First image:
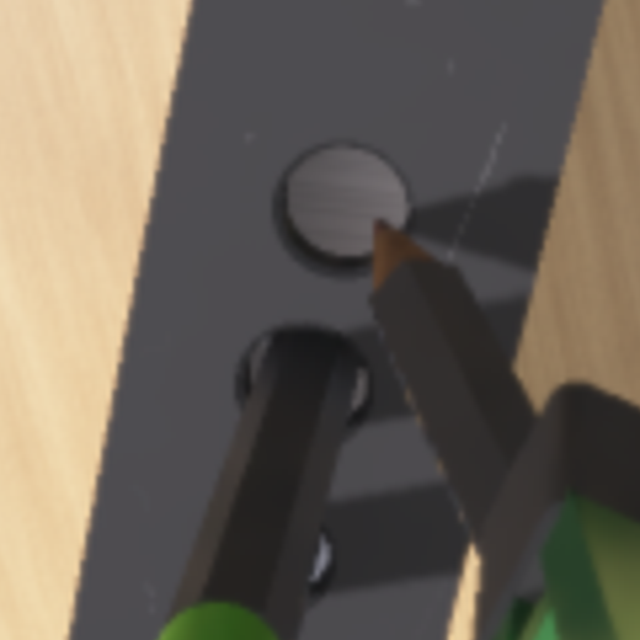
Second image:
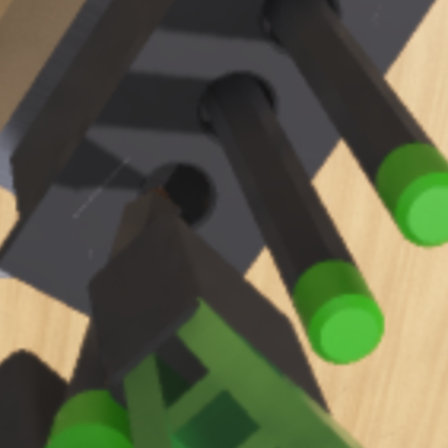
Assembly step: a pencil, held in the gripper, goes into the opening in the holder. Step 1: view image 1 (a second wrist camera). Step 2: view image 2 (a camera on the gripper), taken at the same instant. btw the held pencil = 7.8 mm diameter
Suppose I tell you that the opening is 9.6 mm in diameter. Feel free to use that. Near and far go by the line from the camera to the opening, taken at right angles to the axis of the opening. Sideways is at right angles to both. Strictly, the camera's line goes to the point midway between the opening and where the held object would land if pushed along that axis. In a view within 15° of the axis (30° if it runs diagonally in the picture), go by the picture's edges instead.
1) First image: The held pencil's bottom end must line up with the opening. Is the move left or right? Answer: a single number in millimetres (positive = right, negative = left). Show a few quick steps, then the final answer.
Leading end at [379, 222], opening at [343, 210]
Gap along the axis ≈ 0.3 mm
Pushed straight in, it lands at [379, 221]
Its miss has a component of 38.0 px right
Scale that way ≈ 13.14 px/mm
Offset = 38.0 / 13.14 = 2.9 mm
Answer: -2.9
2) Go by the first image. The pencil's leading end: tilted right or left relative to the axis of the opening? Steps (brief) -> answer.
Leading end at [379, 222]
30 mm back along its center line: [456, 378]
If it were straight, that would be at [346, 339]
The difference has a component of 117.7 px right
At about 15.14 px/mm, that's 117.7 / 15.14 = 7.8 mm
Its tail end leans asin(7.8 / 30) = 15° that way, so its leading end points left
Answer: Left
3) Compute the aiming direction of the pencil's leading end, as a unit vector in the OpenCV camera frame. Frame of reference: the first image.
[-0.24, -0.46, 0.85]
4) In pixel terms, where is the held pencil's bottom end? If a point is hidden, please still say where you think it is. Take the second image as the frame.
[159, 188]
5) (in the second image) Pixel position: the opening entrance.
[176, 199]
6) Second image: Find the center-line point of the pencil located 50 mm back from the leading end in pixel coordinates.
[132, 303]
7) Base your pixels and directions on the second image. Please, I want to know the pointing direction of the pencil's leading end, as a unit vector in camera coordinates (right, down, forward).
[0.20, -0.14, 0.97]
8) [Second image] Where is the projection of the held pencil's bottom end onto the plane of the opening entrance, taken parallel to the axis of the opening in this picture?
[159, 188]
